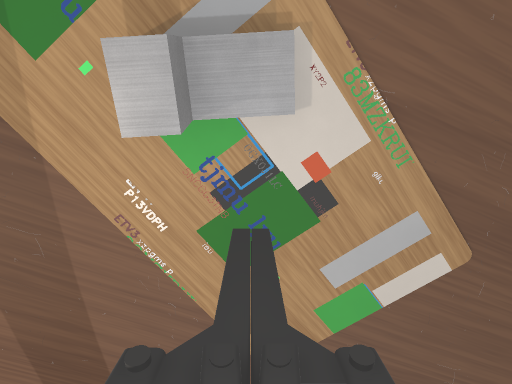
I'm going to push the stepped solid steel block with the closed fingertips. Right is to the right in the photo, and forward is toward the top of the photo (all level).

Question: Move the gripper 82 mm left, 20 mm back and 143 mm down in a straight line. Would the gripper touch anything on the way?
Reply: No.
